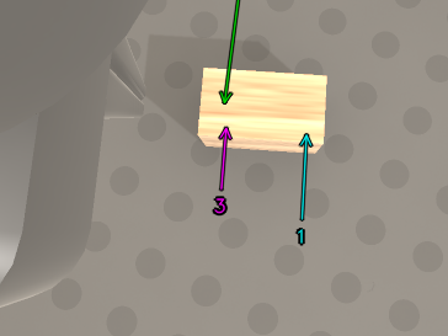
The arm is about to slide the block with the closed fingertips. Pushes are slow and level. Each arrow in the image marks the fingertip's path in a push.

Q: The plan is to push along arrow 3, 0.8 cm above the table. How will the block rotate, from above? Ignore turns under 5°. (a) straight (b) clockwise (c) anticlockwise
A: b

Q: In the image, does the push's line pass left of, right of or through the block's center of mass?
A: Left of it

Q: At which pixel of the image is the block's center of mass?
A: [262, 113]

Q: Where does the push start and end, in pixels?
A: From [221, 189] to [226, 128]
